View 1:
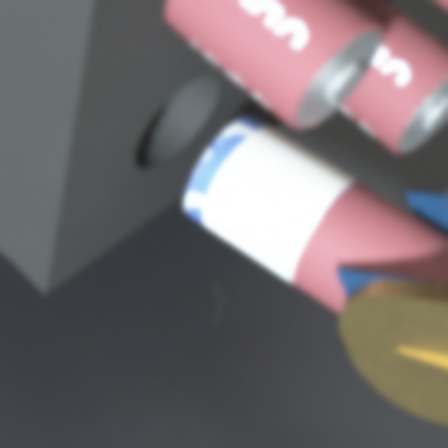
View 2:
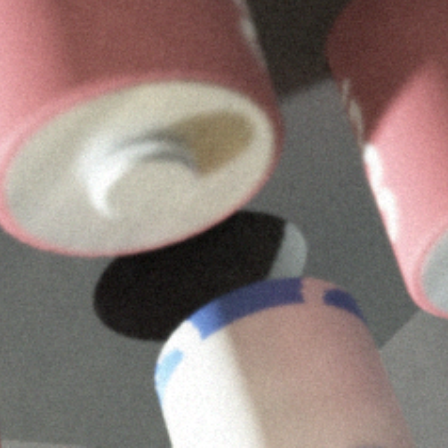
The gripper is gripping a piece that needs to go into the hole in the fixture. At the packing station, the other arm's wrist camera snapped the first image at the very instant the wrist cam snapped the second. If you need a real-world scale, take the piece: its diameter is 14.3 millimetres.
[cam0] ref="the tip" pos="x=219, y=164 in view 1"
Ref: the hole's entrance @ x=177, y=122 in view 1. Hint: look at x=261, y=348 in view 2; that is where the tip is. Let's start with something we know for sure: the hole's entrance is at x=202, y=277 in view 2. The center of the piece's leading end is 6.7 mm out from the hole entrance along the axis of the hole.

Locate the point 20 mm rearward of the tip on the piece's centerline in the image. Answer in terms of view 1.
x=357, y=252

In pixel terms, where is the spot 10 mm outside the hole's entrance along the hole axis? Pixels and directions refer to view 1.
x=236, y=173

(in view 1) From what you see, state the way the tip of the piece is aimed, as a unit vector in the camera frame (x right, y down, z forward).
[-0.73, -0.49, 0.47]

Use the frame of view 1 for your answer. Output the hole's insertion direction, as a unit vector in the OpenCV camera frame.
[-0.64, -0.60, 0.48]

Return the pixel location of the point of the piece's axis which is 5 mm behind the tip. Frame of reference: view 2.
x=279, y=401

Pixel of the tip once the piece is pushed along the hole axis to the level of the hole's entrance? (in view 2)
x=239, y=273

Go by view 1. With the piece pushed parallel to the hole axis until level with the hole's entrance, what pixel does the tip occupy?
x=180, y=130

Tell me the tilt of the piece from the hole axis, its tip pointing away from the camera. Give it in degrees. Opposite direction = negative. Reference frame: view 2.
8

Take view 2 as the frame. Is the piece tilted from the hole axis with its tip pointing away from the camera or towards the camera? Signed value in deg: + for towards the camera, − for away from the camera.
-8

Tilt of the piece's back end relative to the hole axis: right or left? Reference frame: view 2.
Right

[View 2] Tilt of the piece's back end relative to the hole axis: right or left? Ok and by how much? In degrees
Right, 2°

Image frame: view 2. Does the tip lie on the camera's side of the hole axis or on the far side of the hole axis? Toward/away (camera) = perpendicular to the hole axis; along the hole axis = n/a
Far side

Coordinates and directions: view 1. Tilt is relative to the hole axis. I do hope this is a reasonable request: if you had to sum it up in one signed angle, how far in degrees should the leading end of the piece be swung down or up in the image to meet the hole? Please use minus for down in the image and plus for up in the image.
+8°

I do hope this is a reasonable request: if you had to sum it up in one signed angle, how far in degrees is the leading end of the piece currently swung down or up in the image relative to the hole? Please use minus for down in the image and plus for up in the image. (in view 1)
-8°
